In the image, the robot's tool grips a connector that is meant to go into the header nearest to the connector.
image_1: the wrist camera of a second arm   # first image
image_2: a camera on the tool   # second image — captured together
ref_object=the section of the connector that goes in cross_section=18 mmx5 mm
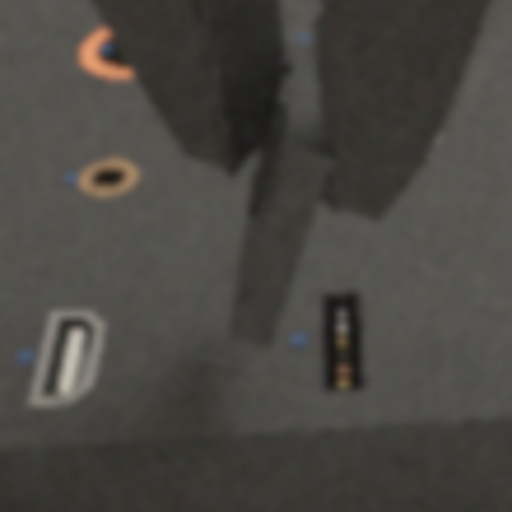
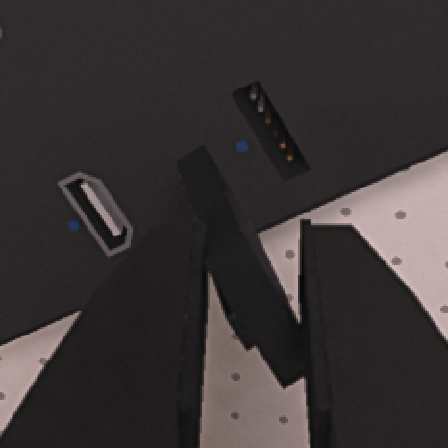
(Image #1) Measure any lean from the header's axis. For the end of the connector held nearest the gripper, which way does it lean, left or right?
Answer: right

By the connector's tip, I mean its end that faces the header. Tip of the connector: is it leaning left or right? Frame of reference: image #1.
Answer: Left.

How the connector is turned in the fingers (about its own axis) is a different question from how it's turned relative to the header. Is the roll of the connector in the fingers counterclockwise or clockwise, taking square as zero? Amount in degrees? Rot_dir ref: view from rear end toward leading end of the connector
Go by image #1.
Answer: 27.6 deg counterclockwise

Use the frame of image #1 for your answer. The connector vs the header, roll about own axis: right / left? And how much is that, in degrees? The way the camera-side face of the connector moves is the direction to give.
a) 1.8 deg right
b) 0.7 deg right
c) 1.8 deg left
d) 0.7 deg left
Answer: c

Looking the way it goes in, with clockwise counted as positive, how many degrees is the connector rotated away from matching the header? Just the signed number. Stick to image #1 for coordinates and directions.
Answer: +1.8

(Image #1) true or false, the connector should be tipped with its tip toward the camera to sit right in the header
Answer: true

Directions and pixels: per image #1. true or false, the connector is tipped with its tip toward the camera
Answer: false

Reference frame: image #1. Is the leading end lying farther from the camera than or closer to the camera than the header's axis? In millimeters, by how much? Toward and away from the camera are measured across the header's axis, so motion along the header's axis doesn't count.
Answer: 0.8 mm closer

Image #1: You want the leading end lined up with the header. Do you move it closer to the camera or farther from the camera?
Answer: Farther
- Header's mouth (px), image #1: (341, 339)
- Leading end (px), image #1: (255, 289)
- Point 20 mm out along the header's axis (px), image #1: (332, 213)
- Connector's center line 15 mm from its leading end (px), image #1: (283, 198)
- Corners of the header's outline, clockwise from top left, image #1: (321, 293), (360, 291), (364, 389), (321, 392)
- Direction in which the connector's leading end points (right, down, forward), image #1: [-0.30, 0.74, 0.61]
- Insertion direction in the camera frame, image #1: [0.01, 0.81, 0.59]
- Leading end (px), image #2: (216, 198)
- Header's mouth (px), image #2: (271, 132)
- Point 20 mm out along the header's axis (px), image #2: (264, 200)
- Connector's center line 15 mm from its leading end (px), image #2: (238, 249)
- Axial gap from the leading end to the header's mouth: 10.3 mm
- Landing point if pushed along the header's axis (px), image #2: (224, 163)
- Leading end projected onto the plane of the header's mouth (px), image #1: (263, 352)

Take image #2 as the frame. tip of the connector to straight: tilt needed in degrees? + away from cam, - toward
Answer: -7.5°

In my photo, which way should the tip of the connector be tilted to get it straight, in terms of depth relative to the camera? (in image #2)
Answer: Toward the camera
